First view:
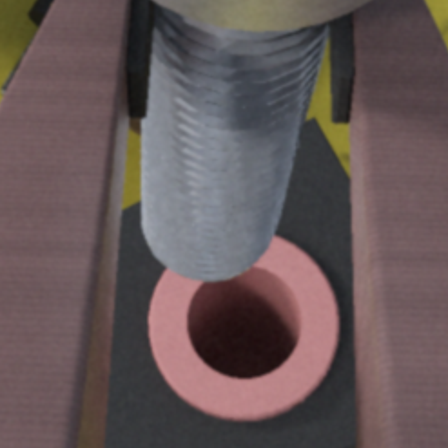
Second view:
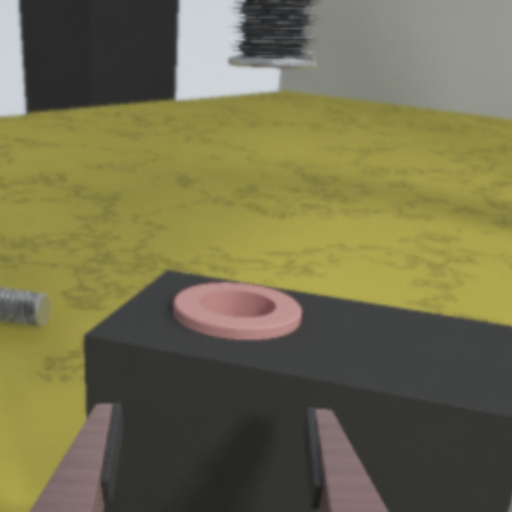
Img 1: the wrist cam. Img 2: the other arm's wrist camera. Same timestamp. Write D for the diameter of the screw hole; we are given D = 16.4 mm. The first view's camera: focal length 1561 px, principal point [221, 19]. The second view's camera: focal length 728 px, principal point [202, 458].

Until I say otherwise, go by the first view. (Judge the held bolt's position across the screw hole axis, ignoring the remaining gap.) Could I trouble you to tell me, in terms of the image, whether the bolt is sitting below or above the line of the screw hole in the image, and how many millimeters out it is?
Above, 1.9 mm

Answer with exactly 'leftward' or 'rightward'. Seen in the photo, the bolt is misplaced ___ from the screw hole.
leftward

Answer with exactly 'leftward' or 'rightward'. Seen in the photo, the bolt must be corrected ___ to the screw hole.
rightward

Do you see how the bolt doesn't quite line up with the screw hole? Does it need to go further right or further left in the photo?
It needs to go further right.

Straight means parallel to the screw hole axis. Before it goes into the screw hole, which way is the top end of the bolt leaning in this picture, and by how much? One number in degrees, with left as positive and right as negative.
-3°
